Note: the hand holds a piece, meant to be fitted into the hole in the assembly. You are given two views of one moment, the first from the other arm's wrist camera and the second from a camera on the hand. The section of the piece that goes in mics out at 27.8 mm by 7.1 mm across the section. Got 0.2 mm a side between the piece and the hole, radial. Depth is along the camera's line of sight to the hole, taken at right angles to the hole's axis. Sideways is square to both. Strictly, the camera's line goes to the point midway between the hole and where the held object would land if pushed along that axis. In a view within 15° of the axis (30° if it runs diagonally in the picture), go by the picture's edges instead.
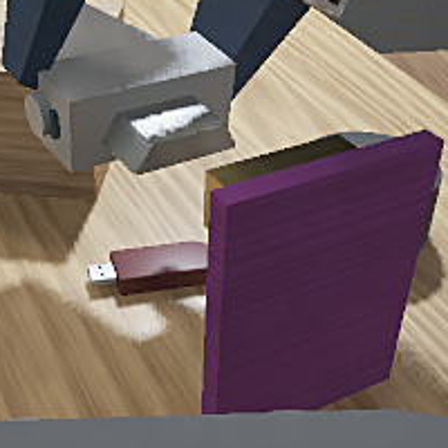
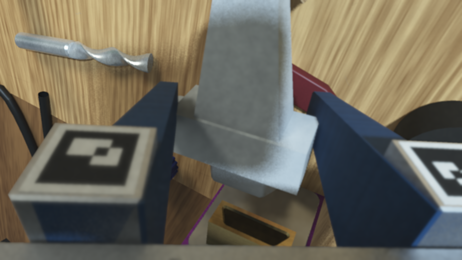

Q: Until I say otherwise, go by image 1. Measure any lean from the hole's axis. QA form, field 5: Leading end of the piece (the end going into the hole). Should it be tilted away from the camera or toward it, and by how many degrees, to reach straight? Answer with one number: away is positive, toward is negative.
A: -5.5°

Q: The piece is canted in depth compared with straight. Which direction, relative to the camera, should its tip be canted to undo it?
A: Toward the camera

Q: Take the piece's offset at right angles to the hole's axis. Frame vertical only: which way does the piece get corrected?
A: Toward the top

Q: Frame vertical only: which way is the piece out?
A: Toward the bottom

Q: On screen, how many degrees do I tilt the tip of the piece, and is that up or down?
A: 1.7°, up

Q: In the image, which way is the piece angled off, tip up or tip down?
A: Tip down

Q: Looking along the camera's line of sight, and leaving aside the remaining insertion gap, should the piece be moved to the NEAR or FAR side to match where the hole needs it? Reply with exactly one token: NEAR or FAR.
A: FAR
